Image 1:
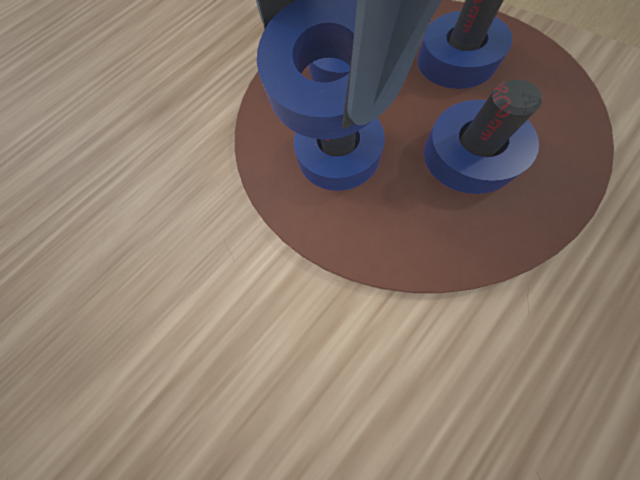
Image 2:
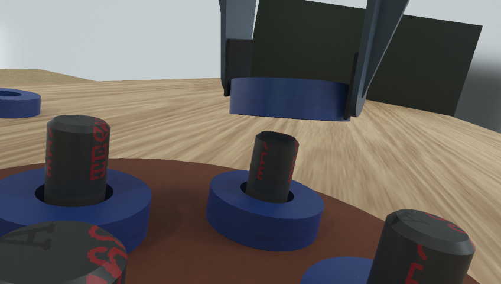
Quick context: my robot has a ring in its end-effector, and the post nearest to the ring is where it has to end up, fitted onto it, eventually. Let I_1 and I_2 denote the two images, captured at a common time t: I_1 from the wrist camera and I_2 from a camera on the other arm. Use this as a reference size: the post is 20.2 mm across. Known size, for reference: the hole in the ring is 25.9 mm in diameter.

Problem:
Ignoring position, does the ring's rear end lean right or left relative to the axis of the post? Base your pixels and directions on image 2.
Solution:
left
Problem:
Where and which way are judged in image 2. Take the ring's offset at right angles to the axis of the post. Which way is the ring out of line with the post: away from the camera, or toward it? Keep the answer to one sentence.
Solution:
It is out of line away from the camera.
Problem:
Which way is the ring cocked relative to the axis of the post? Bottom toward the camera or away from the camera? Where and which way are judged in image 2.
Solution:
toward
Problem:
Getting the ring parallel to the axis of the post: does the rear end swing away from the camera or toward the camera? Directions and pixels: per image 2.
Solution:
toward
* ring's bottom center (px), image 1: x=327, y=83
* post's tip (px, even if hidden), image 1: x=336, y=98
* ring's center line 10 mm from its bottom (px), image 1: x=326, y=63
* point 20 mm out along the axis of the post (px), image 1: x=335, y=54
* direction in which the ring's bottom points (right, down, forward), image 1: [0.07, 0.14, 0.99]
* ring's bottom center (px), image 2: x=288, y=117
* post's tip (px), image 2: x=278, y=135
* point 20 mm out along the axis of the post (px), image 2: x=287, y=92
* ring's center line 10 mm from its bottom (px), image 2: x=290, y=95
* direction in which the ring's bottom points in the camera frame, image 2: [-0.06, 0.99, 0.10]
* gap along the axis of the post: 8.7 mm
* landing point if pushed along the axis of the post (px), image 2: x=284, y=135
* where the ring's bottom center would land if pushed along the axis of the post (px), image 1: x=328, y=100
